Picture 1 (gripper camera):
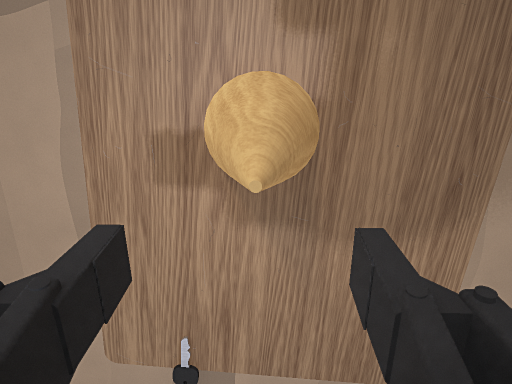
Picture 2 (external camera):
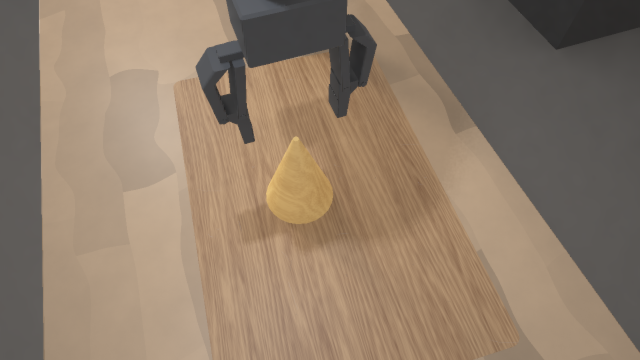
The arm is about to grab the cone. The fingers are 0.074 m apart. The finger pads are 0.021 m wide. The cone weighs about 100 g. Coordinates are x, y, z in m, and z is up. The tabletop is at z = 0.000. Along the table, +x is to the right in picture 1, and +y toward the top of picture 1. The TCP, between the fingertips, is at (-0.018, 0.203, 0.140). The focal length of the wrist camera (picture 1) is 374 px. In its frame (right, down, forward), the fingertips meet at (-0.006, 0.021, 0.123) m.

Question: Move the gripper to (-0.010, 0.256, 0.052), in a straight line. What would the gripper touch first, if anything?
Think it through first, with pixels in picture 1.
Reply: Path of the gripper's tip: (238, 255) to (266, 68)
Height above the table: 0.140 m to 0.052 m
Nothing is in the way.
Answer: Nothing
